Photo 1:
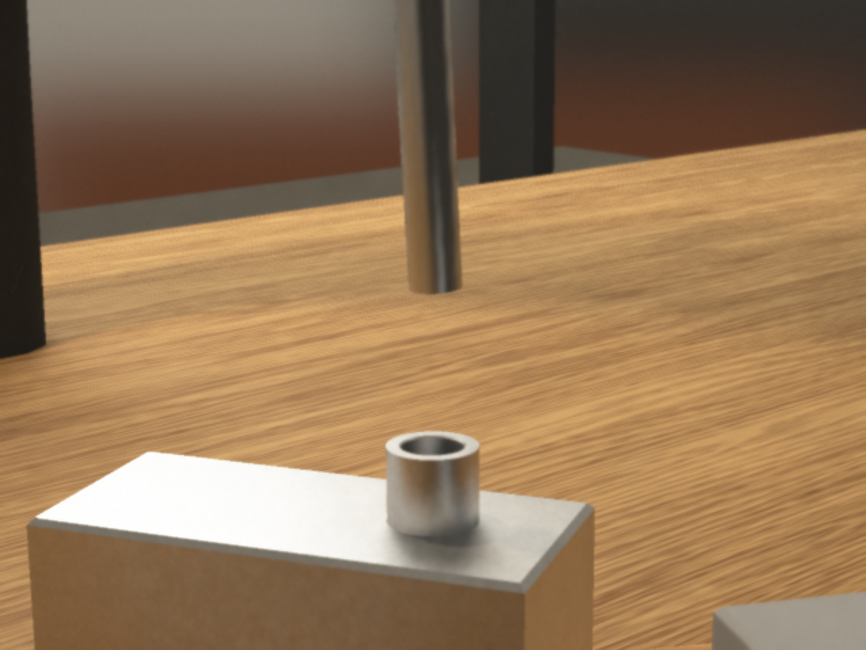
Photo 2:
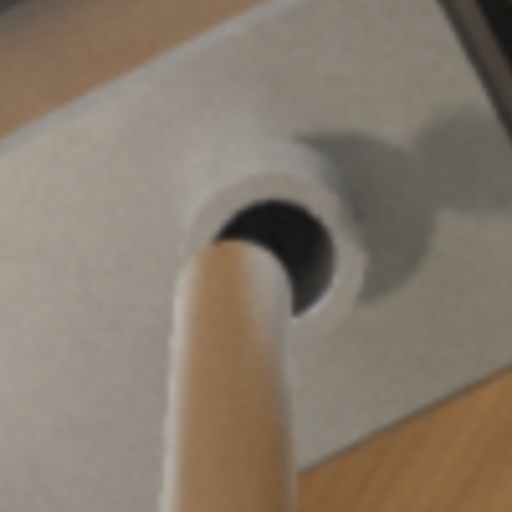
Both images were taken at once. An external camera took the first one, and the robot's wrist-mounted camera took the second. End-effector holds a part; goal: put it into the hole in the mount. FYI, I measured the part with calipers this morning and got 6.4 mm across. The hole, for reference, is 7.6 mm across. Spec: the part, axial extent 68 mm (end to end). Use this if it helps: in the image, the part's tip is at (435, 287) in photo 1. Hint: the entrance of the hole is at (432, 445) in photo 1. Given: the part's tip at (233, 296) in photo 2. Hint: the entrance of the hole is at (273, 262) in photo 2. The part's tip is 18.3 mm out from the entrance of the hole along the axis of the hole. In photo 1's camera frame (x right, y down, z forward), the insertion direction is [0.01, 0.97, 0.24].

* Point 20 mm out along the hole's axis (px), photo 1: (431, 280)
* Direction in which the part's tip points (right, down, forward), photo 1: [0.05, 0.96, 0.27]
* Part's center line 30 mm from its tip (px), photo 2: (230, 496)
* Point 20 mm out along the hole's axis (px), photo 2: (278, 354)
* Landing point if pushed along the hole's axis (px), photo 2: (232, 216)
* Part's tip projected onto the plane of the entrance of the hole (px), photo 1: (436, 435)
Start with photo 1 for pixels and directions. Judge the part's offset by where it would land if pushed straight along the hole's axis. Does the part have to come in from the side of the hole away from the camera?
Yes
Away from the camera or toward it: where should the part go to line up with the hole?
Toward it
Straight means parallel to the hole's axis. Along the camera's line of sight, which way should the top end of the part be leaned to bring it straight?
Away from the camera
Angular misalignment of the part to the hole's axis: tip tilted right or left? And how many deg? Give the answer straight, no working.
Right, 3°
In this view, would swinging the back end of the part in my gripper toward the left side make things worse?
Yes
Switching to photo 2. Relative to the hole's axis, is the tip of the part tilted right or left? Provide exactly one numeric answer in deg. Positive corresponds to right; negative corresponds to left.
0
